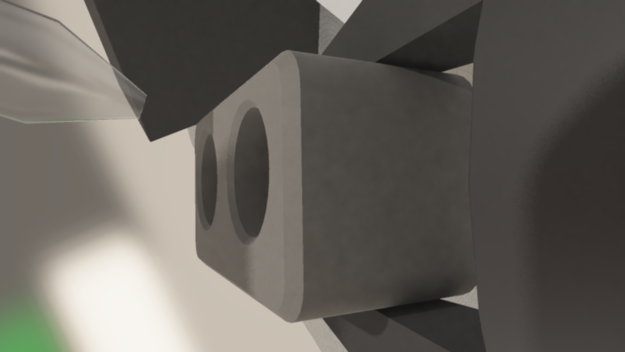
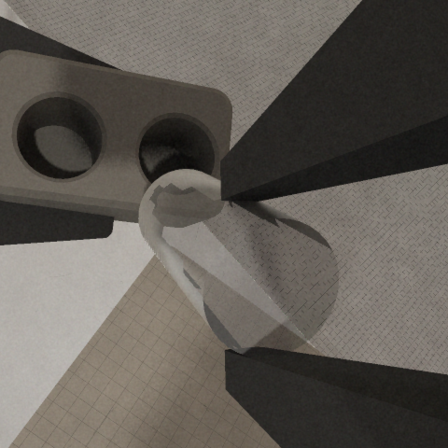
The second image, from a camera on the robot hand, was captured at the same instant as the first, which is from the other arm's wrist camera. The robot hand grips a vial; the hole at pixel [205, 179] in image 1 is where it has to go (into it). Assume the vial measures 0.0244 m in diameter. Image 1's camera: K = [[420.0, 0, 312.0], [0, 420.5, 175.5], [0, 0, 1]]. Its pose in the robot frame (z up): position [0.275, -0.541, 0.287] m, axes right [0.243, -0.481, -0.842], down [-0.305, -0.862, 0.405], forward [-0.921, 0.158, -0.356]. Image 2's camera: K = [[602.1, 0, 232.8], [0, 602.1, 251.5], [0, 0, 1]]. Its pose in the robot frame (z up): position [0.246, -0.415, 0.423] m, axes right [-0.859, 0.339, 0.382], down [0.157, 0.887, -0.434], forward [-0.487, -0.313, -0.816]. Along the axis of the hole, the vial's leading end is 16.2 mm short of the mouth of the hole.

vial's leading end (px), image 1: [142, 107]
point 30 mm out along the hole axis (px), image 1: [79, 179]
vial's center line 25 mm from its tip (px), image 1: [27, 67]
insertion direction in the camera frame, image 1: [0.90, 0.00, 0.44]
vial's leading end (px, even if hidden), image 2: [167, 200]
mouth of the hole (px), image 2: [178, 155]
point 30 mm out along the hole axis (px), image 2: [203, 134]
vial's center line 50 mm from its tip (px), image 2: [216, 242]
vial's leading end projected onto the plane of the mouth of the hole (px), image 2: [156, 207]
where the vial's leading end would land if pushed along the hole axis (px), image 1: [209, 111]
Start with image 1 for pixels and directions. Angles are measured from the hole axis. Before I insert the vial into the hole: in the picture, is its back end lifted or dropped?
Lifted
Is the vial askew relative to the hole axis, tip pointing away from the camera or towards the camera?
towards
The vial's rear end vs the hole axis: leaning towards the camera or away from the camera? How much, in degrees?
away, 4°
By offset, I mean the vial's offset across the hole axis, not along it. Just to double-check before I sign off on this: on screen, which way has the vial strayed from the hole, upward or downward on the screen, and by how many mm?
Upward, 18.1 mm
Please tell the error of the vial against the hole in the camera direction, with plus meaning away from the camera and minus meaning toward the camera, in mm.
-3.5 mm
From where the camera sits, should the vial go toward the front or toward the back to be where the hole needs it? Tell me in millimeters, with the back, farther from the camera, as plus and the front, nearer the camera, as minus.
+3.5 mm
